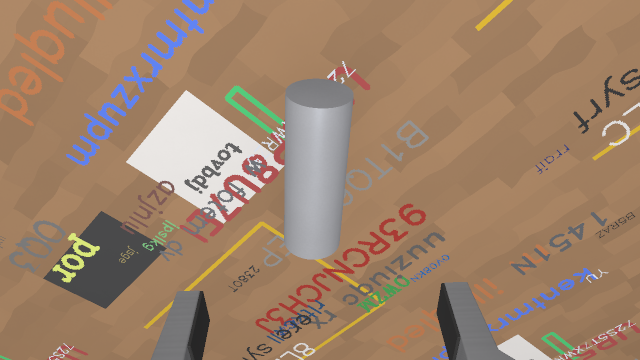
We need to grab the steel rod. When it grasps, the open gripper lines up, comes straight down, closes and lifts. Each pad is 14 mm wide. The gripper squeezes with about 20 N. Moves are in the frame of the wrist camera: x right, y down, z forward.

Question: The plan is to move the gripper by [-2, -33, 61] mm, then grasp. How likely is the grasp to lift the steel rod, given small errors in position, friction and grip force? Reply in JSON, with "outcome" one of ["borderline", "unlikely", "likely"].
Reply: {"outcome": "unlikely"}

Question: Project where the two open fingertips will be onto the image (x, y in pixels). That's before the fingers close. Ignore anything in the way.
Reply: [234, 193] and [400, 187]
